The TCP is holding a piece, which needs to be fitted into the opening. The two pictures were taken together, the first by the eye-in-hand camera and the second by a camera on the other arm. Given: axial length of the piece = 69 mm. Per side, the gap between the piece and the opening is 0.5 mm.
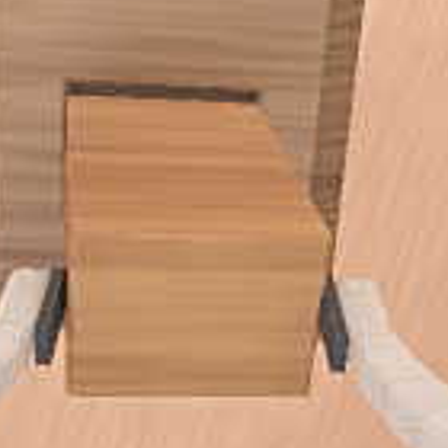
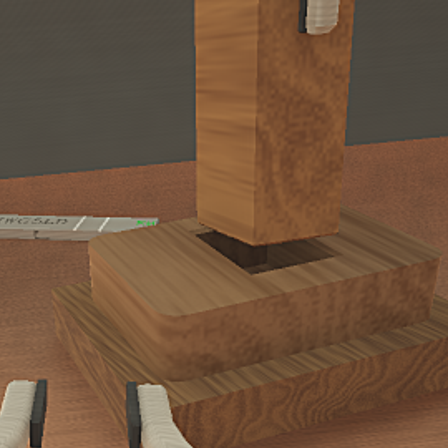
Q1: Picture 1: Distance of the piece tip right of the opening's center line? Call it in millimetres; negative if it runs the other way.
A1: -0.3
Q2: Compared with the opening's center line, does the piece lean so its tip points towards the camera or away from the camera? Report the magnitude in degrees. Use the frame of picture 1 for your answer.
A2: 1.8° towards
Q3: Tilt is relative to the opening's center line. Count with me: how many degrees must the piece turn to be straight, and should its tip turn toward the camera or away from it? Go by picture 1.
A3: 1.8 degrees, away from the camera.
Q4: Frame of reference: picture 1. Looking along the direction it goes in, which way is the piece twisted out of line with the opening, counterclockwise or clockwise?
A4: It's twisted 1.5° clockwise out of line.
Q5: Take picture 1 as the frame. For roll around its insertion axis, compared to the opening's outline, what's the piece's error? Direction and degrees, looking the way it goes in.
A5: Clockwise 1.5°
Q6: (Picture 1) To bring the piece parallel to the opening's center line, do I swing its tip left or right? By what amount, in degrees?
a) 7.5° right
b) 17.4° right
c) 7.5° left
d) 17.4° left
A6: a
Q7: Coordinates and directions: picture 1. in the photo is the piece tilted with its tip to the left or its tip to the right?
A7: left
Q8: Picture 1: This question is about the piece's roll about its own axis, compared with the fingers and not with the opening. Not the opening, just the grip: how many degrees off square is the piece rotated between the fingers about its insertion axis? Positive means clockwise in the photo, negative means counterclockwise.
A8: 3.3°
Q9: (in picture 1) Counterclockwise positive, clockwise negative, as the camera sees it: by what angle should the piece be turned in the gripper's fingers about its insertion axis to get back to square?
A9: 3.3°
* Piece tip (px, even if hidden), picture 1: (158, 163)
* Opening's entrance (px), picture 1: (160, 156)
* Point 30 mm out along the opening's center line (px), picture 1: (154, 203)
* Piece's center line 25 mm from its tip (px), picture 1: (169, 209)
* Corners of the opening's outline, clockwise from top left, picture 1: (68, 84), (258, 95), (248, 225), (68, 215)
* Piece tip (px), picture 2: (263, 229)
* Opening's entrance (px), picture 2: (261, 242)
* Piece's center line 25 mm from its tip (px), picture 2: (265, 148)
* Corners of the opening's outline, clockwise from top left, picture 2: (193, 231), (269, 216), (337, 254), (252, 272)
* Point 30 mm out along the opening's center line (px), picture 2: (267, 148)
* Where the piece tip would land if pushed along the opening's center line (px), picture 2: (262, 242)
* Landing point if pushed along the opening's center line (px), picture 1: (159, 157)
